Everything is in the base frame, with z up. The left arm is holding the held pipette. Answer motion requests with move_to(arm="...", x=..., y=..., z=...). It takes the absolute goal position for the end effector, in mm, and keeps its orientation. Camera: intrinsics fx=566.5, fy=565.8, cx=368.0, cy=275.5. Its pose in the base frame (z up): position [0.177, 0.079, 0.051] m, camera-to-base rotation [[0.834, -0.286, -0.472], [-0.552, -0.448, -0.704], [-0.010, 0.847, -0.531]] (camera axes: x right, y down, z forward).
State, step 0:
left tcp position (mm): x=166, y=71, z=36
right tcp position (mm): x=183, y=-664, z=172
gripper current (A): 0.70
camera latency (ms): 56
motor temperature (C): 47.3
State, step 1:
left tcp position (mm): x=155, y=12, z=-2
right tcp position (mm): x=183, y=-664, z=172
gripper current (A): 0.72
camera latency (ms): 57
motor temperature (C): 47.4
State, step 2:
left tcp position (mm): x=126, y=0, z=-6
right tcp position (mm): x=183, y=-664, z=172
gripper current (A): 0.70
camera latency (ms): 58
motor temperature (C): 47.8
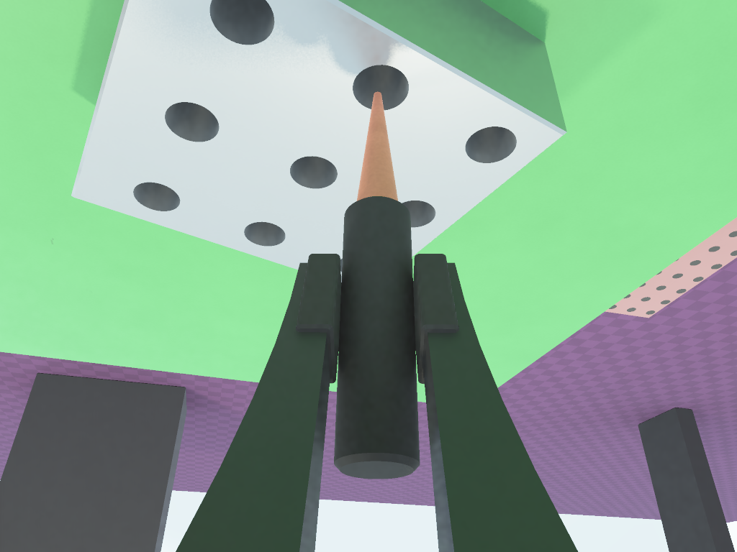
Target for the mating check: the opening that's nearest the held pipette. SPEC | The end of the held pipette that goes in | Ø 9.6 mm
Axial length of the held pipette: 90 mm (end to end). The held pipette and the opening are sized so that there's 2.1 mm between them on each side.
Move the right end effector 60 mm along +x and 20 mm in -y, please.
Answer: move_to(arm="right", x=243, y=-684, z=172)

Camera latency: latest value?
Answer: 58 ms
